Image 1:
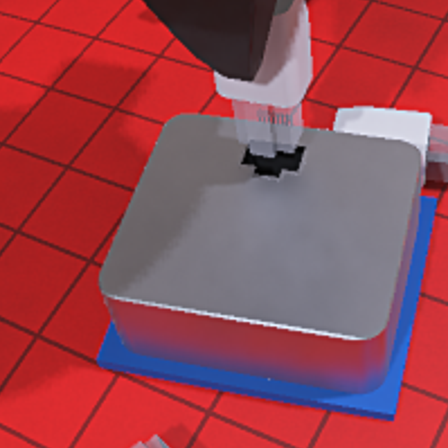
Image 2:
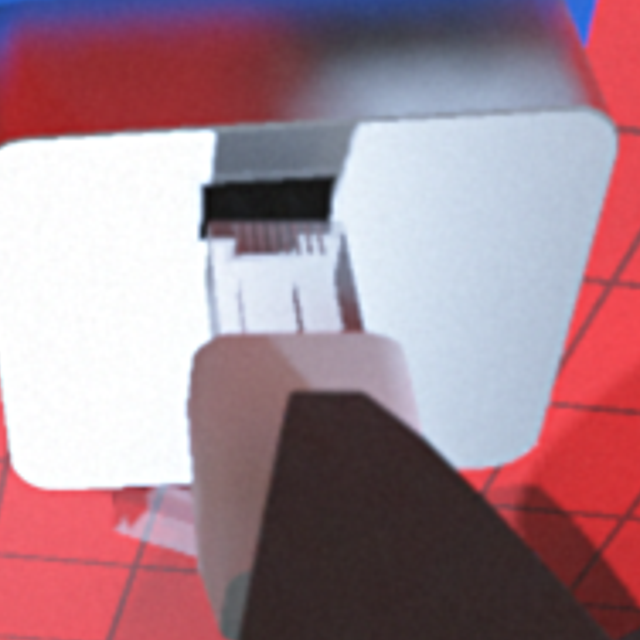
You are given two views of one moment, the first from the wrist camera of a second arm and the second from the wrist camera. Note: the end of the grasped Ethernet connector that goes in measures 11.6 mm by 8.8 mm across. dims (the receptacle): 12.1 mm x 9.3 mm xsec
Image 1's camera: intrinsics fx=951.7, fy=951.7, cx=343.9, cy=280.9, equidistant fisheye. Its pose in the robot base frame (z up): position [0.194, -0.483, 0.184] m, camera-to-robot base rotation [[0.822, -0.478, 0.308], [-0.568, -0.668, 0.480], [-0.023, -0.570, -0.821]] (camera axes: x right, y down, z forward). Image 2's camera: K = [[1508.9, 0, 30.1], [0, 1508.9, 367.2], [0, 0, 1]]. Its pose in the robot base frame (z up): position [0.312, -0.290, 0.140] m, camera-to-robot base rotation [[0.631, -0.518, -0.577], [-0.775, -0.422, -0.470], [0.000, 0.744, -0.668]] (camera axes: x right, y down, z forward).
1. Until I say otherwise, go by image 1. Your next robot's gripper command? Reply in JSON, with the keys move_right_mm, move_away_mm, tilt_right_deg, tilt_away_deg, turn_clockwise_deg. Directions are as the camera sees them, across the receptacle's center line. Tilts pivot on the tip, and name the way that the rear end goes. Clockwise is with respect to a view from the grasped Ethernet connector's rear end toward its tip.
{"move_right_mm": 0.0, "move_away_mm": -0.1, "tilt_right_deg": 0, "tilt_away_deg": 0, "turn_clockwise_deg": -4}
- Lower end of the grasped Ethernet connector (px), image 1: (271, 137)
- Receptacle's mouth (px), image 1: (273, 155)
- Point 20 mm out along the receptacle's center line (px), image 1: (265, 85)
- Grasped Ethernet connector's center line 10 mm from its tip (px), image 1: (266, 101)
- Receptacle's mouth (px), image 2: (265, 208)
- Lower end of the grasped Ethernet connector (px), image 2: (271, 249)
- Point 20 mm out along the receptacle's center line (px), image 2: (291, 374)
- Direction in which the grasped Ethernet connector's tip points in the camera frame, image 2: [0.00, -0.74, 0.67]
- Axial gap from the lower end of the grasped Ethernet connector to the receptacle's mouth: 5 mm
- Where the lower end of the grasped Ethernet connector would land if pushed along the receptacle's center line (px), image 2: (265, 207)
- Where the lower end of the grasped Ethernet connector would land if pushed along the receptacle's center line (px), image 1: (273, 155)
